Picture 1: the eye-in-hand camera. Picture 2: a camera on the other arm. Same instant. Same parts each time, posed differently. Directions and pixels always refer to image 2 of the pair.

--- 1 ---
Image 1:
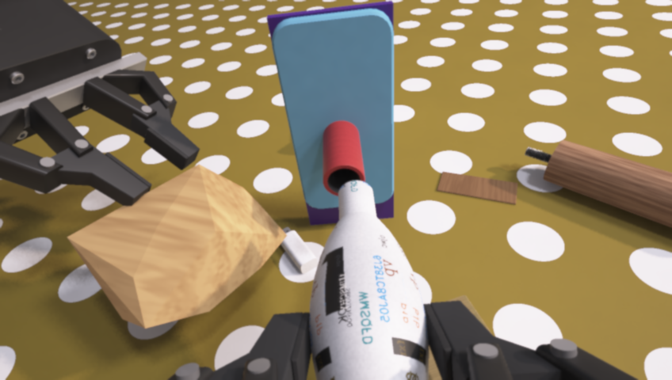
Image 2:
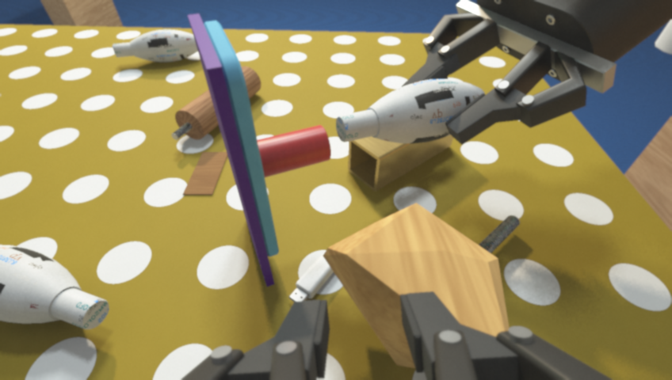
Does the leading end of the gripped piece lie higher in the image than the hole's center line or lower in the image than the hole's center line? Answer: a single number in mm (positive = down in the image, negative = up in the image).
-4.4
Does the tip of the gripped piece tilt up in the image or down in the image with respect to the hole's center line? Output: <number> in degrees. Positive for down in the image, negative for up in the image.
-2
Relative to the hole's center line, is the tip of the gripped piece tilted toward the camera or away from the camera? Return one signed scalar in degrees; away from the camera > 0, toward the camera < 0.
-1
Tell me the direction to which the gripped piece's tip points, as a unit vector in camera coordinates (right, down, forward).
[-0.92, 0.25, -0.30]

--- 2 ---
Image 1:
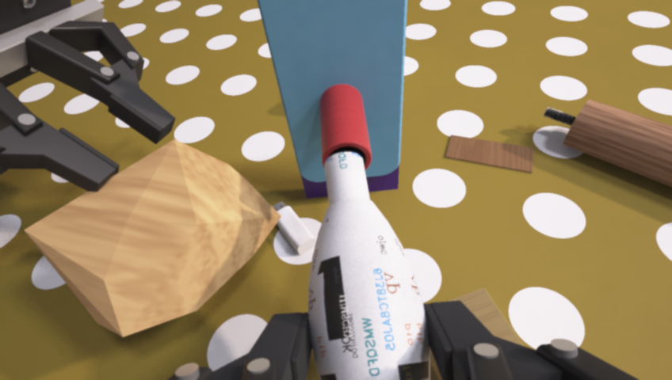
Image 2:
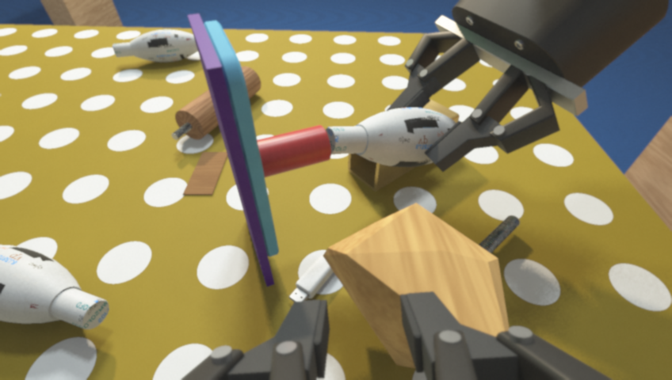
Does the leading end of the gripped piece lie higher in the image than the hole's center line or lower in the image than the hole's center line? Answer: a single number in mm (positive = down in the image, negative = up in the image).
-0.3
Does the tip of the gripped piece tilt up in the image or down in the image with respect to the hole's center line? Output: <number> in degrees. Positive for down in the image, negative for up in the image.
-10
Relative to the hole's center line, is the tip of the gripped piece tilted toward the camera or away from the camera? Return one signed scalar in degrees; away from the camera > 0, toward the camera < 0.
-11
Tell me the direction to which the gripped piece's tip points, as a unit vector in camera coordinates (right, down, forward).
[-0.87, 0.11, -0.48]

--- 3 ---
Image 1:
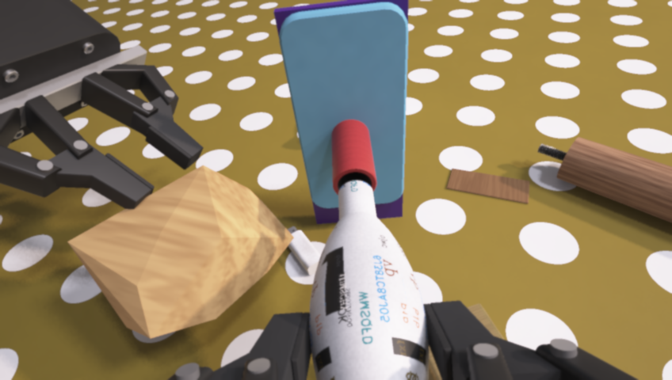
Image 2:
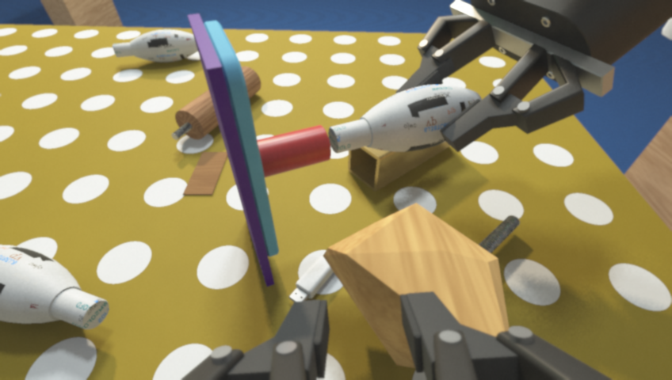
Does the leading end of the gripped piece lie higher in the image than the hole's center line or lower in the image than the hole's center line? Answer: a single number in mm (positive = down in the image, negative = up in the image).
0.0
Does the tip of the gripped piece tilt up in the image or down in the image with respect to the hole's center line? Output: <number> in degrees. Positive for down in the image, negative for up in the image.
0
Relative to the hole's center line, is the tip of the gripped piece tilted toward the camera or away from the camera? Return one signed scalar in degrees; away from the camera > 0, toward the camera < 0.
0
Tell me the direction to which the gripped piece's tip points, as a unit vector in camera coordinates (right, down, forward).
[-0.92, 0.28, -0.28]
